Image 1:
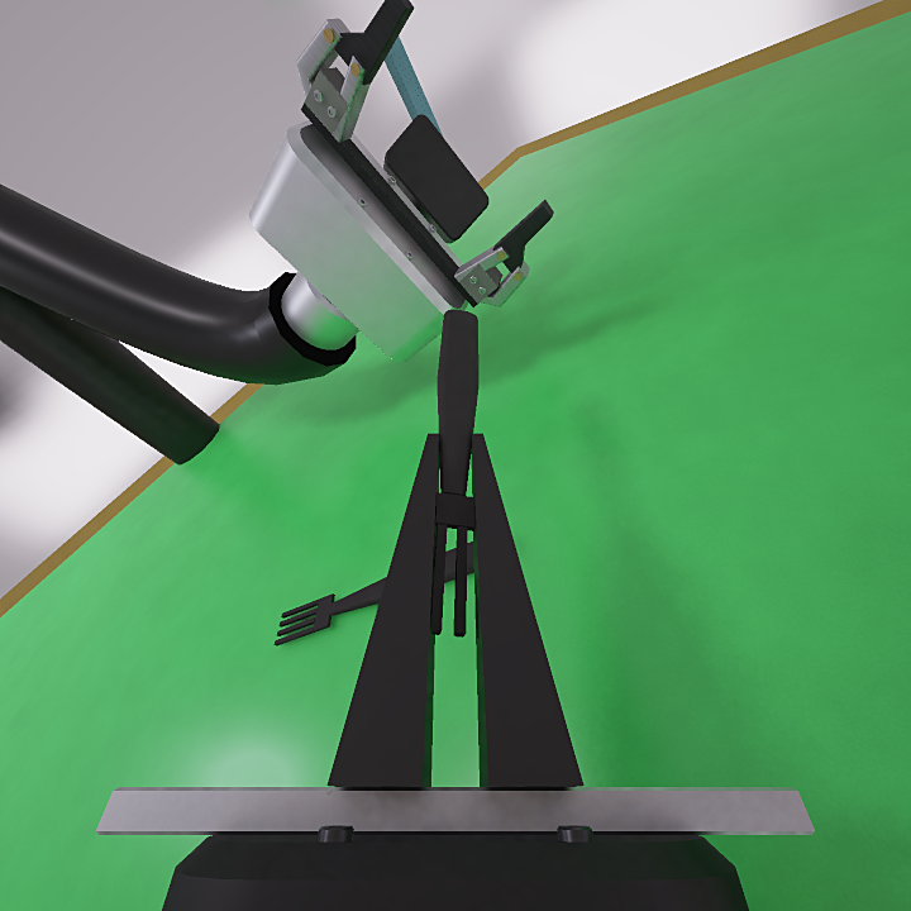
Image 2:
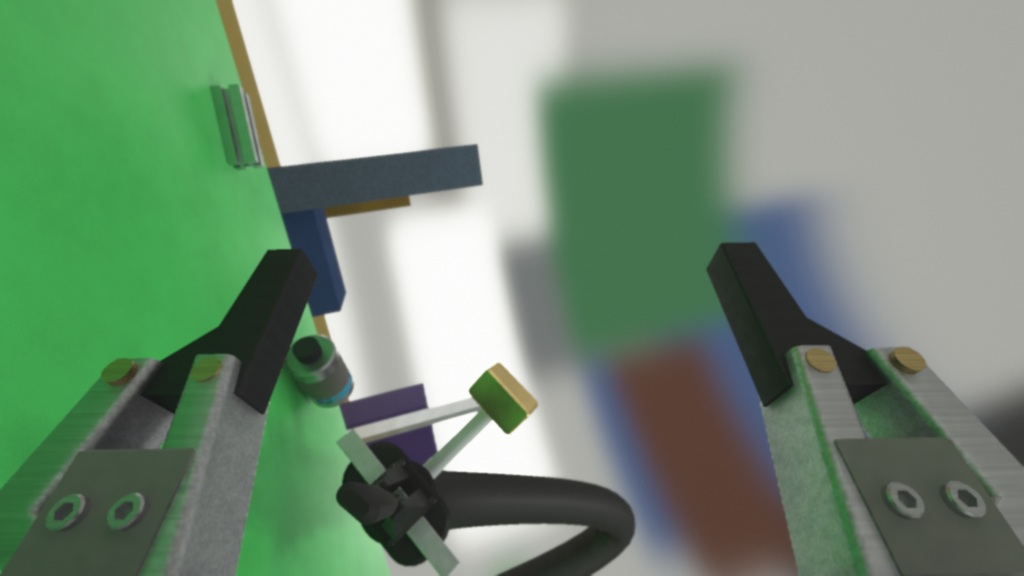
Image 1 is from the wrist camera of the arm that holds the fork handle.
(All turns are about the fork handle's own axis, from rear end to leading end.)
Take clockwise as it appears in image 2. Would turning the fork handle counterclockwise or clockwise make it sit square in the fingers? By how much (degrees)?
clockwise, 10°
